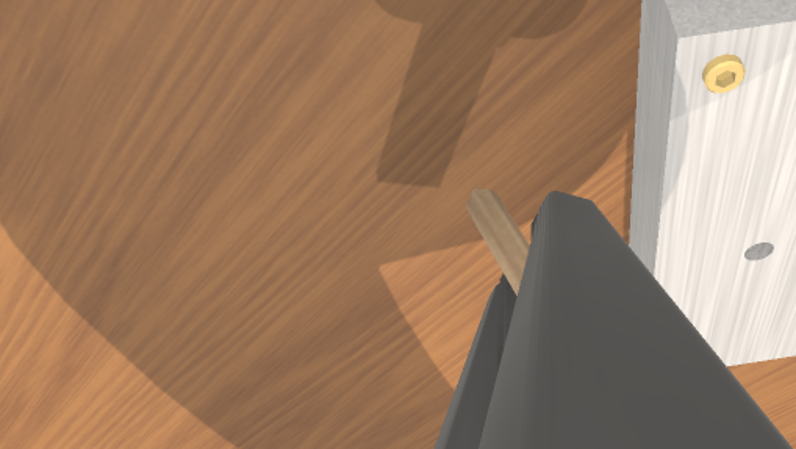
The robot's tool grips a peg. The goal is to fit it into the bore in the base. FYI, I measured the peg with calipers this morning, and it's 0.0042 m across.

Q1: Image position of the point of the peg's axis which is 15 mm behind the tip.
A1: (519, 263)

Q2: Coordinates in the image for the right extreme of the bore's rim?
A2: (774, 247)

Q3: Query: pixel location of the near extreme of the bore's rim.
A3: (758, 243)

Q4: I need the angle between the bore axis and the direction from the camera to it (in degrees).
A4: 58 deg

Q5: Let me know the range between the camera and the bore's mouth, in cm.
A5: 13.0 cm

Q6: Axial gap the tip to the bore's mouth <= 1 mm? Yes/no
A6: yes

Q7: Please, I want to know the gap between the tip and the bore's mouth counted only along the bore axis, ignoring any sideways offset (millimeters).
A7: 0.4 mm

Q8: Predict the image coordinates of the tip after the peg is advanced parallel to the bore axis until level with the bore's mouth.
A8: (476, 190)

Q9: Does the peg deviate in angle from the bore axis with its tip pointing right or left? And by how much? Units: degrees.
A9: left, 17 deg

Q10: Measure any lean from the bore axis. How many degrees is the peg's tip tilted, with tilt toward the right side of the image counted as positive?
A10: -17°

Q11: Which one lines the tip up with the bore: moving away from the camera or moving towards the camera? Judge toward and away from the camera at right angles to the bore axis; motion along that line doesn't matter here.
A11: away

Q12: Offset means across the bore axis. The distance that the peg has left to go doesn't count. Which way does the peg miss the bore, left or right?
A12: left

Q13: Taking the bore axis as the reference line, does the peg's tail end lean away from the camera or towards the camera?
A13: towards

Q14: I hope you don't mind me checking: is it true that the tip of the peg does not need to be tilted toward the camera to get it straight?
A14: No

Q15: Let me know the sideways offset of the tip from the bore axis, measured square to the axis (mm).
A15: 46.6 mm
